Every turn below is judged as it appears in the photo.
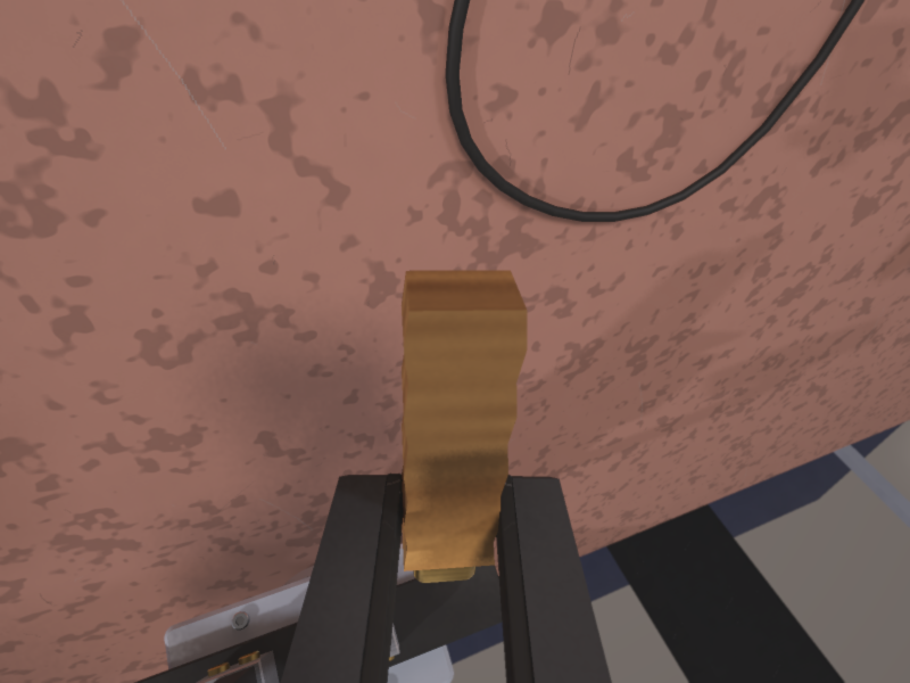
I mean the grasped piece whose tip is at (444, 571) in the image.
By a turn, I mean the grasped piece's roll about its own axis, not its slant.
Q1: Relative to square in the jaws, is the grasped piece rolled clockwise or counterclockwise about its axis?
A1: Counterclockwise
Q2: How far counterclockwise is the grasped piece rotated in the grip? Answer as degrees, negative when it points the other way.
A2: +6
